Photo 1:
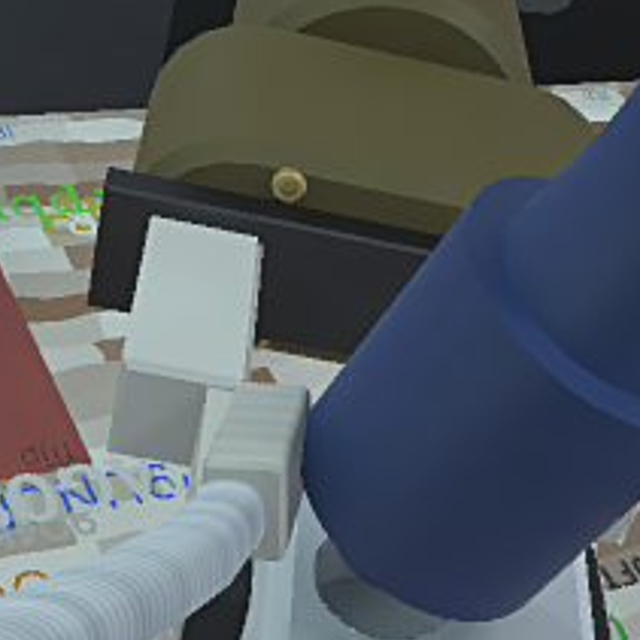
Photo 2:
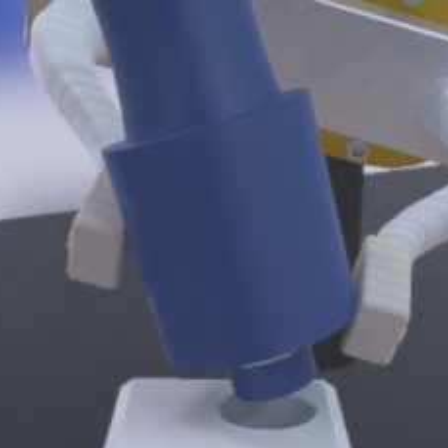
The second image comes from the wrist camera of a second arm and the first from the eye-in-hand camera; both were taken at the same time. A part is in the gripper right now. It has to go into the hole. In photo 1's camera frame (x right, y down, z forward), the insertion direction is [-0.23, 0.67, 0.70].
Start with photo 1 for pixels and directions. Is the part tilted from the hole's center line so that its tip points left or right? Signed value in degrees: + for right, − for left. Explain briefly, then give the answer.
Tip at [383, 543]
30 mm back along its center line: [562, 349]
If it were straight, that would be at [471, 310]
The difference has a component of 99.6 px right
At about 12.07 px/mm, that's 99.6 / 12.07 = 8.3 mm
Its back end leans asin(8.3 / 30) = 16° that way, so its tip points left
=> -16

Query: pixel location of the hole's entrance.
[384, 580]

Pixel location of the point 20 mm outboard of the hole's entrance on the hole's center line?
[439, 440]

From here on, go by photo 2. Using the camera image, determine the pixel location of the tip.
[275, 384]

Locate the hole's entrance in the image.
[266, 408]

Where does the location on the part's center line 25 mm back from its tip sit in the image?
[228, 209]

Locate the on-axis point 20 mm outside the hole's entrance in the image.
[270, 272]

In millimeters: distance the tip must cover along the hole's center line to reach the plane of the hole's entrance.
4.2 mm

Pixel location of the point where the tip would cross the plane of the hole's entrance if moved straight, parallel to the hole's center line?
[275, 411]

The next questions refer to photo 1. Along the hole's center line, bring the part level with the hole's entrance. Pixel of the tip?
[372, 570]
